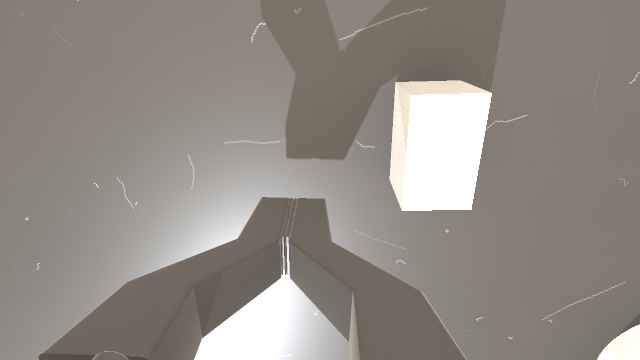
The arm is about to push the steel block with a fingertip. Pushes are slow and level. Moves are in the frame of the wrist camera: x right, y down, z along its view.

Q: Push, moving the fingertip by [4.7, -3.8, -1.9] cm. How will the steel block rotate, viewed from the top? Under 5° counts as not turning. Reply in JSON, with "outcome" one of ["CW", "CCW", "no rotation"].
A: {"outcome": "CW"}

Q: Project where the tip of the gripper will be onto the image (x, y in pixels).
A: [467, 75]

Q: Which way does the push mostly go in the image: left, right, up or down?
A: right
